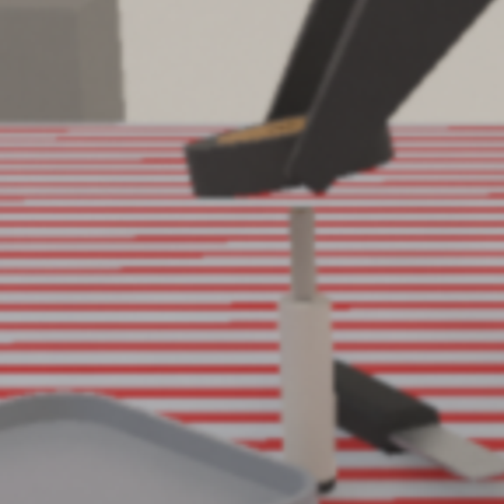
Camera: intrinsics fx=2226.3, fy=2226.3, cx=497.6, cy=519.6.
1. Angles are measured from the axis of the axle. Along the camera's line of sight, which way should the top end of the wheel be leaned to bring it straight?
Toward the camera

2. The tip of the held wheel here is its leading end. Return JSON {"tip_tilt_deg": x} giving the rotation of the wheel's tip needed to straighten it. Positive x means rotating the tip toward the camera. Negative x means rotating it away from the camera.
{"tip_tilt_deg": -6}

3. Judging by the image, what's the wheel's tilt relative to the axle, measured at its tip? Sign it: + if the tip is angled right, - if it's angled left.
10°

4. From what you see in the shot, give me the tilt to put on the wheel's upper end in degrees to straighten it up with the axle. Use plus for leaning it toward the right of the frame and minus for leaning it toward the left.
10°

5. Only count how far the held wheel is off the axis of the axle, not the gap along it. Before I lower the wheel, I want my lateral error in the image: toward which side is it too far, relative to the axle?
The left.
